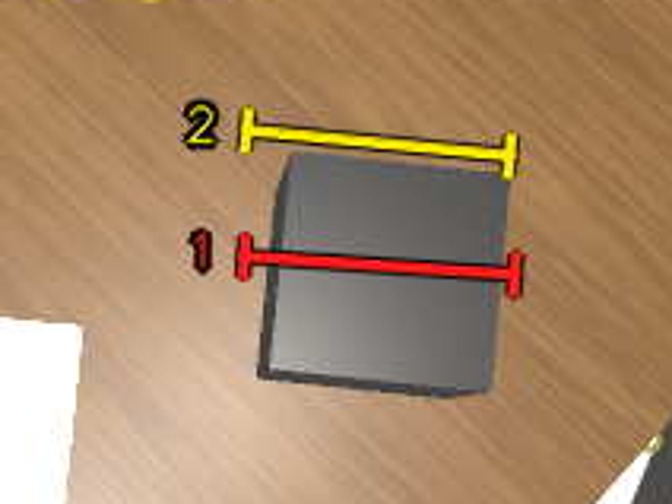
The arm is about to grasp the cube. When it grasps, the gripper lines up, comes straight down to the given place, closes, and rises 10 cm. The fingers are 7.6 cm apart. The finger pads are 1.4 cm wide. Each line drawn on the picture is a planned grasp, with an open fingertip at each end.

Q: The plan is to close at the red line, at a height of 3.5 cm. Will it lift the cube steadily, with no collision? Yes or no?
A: Yes
